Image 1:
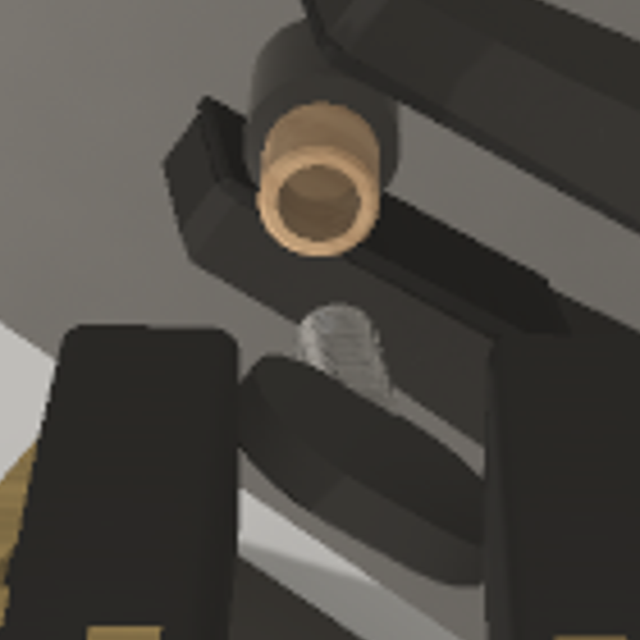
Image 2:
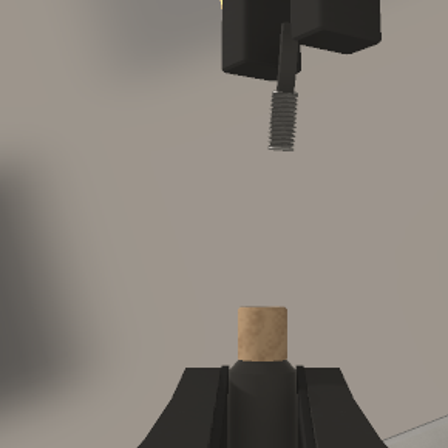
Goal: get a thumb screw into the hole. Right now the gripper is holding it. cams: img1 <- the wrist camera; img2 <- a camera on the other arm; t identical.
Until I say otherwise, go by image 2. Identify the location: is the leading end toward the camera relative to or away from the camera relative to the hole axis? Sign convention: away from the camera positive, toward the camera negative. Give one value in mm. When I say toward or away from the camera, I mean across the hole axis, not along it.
0.3
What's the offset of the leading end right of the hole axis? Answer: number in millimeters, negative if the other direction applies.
3.2
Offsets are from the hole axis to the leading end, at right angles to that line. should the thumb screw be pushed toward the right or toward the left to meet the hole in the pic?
toward the left
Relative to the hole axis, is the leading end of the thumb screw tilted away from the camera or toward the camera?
Away
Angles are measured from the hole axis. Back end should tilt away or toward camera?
away
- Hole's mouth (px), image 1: [318, 203]
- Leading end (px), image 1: [334, 339]
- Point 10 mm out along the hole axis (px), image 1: [315, 265]
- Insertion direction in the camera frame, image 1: [0.02, -0.38, 0.93]
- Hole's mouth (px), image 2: [262, 307]
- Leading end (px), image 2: [280, 150]
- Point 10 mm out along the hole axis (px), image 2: [262, 246]
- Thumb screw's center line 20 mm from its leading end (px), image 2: [288, 38]
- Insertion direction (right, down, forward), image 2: [0.00, 0.97, -0.24]
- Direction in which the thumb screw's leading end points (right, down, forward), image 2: [-0.08, 0.99, -0.13]
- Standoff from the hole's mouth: 26.6 mm
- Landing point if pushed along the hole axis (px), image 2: [281, 306]
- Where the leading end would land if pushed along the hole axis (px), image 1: [342, 165]
